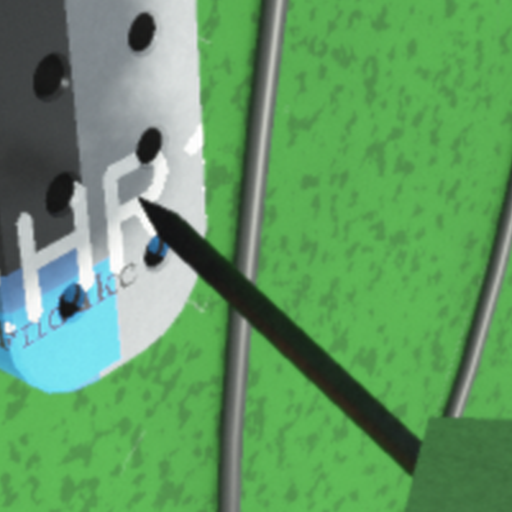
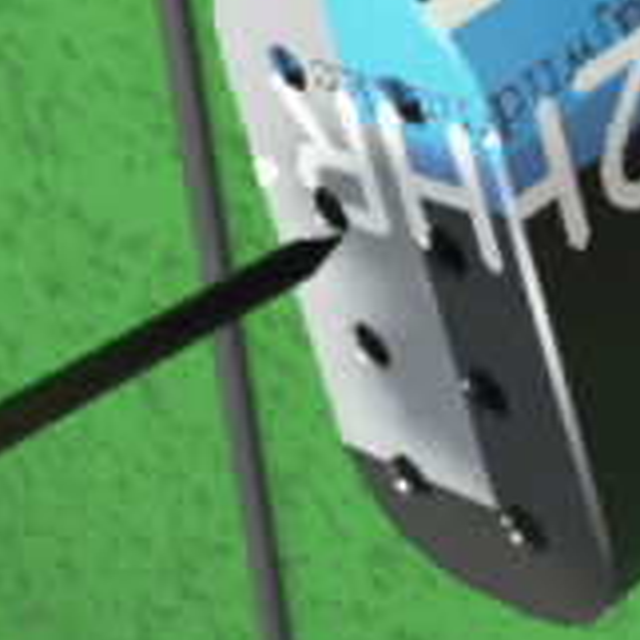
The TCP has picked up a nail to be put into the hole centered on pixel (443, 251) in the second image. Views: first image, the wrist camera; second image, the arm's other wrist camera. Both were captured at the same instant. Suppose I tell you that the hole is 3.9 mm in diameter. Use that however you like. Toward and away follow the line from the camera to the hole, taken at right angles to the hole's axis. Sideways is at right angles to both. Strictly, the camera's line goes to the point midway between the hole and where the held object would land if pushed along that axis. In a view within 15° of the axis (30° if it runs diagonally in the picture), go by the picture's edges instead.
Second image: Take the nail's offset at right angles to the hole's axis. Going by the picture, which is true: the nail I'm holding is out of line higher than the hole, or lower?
higher
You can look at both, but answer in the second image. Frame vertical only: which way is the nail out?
Toward the top
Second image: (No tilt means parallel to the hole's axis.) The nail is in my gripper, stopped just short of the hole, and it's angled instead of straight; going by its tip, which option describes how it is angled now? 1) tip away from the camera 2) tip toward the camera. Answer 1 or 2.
1
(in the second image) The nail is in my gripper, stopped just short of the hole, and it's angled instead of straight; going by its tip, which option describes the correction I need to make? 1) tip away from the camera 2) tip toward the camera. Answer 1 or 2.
2
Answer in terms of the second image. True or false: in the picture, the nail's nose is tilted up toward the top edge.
False
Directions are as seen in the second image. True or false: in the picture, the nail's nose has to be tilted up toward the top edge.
True
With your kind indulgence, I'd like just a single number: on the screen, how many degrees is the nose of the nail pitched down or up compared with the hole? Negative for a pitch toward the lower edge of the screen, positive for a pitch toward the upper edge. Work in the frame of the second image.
-4°
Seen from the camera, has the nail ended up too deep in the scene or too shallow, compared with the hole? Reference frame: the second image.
Too deep
